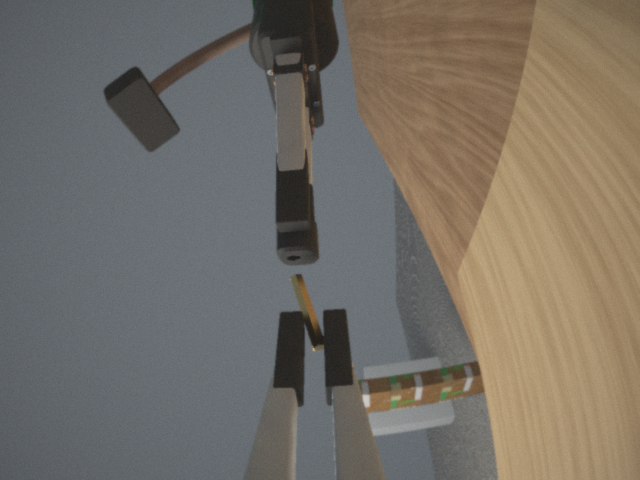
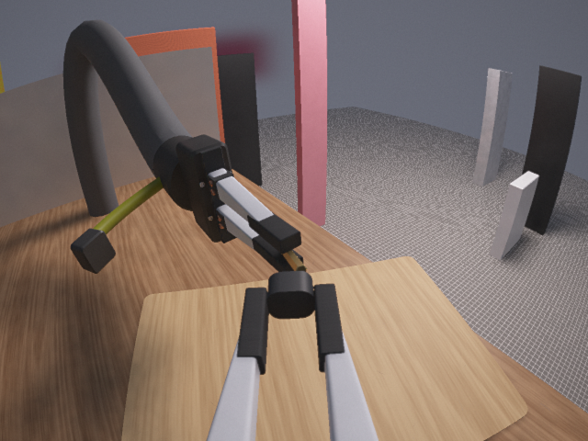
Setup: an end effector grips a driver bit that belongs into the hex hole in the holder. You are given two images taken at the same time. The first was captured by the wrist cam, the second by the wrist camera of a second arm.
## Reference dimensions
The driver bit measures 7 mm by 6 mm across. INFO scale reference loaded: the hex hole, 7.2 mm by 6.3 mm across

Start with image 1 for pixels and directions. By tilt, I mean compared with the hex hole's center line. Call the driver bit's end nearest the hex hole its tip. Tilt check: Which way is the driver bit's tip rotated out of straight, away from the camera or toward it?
The tip is rotated 18.6° away from the camera.
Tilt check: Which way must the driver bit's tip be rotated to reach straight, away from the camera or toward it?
The tip must be rotated 18.6° toward the camera.
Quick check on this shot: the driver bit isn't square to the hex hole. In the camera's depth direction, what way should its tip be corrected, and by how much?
Toward the camera, 18.6°
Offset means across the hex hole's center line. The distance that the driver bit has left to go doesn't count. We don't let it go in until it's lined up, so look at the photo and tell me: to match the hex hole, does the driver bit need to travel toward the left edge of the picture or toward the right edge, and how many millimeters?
Toward the left edge, 0.8 mm
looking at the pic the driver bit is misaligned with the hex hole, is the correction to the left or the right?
to the left
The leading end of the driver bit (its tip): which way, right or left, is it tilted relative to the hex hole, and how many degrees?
Left, 13.7°
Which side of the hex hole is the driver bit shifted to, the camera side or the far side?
The far side, 6.5 mm.
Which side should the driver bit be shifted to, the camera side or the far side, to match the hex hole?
The camera side, 6.5 mm.
